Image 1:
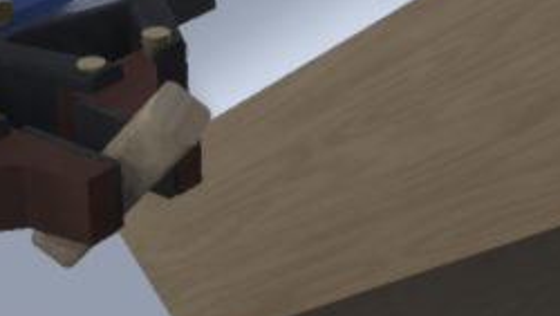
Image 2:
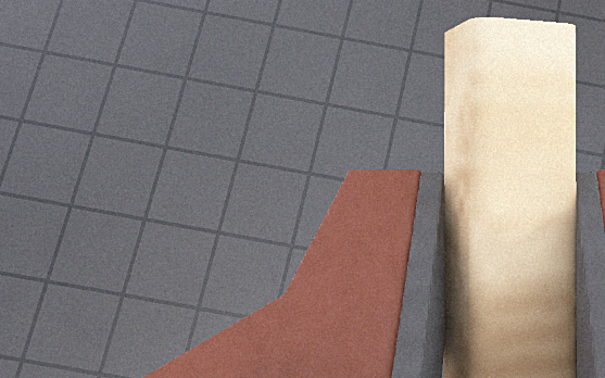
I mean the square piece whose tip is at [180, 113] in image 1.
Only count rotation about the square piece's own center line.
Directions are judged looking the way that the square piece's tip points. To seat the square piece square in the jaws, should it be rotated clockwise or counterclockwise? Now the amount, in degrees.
Counterclockwise, 23°
